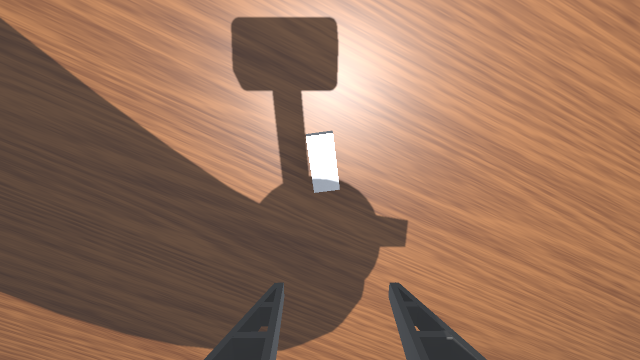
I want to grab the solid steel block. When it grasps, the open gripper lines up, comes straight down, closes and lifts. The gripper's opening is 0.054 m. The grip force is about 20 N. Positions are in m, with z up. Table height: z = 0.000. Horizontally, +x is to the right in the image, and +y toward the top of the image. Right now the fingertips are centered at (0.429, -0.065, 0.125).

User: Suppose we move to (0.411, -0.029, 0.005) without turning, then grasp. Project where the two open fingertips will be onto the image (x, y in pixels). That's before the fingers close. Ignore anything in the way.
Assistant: (275, 161) and (339, 161)

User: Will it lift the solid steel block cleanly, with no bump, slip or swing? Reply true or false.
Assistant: true

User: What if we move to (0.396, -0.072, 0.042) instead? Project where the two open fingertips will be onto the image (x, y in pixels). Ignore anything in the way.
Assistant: (253, 227) and (322, 226)

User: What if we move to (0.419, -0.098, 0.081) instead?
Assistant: (278, 287) and (357, 286)

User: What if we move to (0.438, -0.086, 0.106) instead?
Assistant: (305, 297) and (395, 296)

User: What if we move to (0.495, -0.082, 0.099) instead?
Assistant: (396, 284) and (483, 283)
